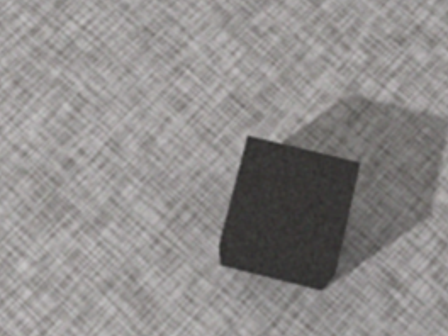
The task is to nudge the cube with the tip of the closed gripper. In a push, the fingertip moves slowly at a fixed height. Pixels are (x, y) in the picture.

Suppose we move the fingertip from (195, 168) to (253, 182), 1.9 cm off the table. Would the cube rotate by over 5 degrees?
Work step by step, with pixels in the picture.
In the picture, it goes mostly right.
The center of mass is at (286, 216).
The push's line passes above the center of mass.
Pushing right, above the center of mass, turns it clockwise.
Answer: Yes.
